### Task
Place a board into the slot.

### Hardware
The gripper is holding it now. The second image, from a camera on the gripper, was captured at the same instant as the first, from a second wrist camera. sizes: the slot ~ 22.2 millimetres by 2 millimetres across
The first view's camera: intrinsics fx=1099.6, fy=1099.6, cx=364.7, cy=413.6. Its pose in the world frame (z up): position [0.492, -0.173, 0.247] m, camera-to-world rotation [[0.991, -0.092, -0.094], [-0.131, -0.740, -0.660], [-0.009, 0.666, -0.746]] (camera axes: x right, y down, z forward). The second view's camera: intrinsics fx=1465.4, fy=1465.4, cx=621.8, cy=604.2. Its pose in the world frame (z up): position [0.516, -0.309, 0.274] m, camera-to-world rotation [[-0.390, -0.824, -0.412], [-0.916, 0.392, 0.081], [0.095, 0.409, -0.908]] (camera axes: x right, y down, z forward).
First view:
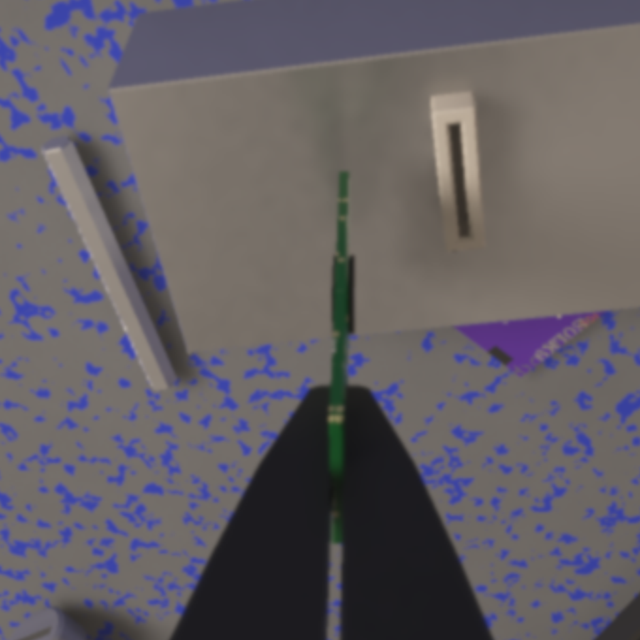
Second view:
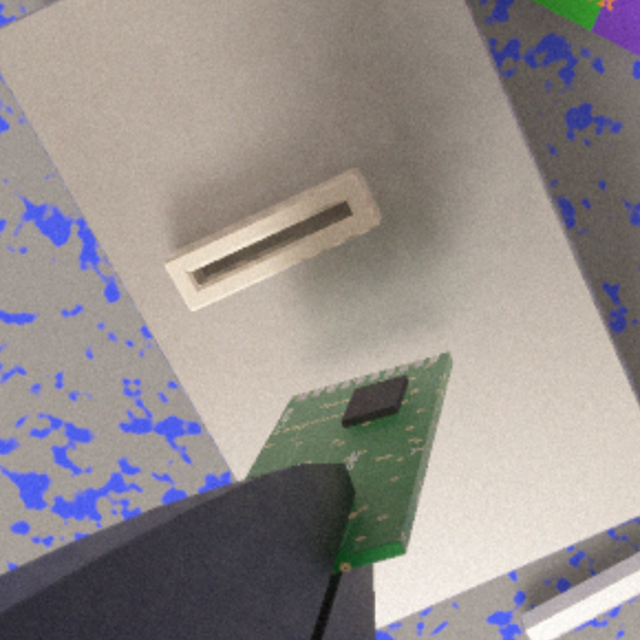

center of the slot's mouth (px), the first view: (460, 184)
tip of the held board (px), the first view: (344, 228)
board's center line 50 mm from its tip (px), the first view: (339, 406)
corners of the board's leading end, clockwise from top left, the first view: (339, 170), (348, 170), (350, 282), (341, 282)
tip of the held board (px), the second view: (372, 379)
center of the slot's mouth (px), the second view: (271, 244)
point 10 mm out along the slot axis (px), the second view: (261, 259)
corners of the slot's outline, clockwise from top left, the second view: (190, 272), (345, 201), (352, 215), (198, 286)
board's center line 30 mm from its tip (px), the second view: (342, 452)
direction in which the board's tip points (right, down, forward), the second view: [-0.04, -0.42, 0.91]
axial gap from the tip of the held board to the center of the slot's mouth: 3 mm
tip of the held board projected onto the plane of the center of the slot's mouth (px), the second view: (374, 372)
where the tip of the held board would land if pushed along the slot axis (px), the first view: (345, 218)
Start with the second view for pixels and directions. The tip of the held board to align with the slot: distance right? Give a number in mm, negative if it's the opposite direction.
-12
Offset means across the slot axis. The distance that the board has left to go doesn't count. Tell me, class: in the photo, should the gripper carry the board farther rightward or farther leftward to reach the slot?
It should carry it farther leftward.
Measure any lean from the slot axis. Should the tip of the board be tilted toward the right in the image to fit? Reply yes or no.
no
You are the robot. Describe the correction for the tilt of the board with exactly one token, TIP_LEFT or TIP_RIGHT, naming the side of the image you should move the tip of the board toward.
TIP_LEFT
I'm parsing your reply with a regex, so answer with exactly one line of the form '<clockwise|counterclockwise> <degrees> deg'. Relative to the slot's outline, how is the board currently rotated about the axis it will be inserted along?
clockwise 8 deg
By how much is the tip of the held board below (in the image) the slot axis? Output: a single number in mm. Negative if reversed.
17
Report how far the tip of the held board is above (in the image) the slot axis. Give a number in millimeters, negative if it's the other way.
-17
